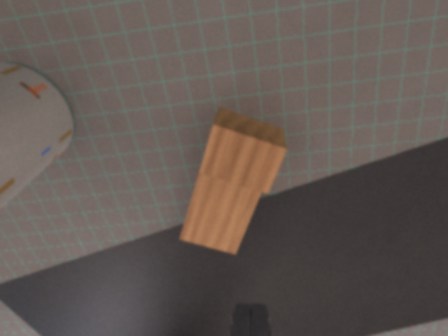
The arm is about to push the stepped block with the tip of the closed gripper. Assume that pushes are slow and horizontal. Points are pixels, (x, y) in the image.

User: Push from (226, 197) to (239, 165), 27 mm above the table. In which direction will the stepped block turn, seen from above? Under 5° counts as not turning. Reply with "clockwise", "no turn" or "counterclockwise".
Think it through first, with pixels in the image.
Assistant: In the image, it goes mostly up.
The center of mass is at (232, 177). Projected to the push's height, it's at (231, 186).
The push's line passes through the center of mass.
Pushing up, through the center of mass, slides it with almost no turn.
Answer: no turn
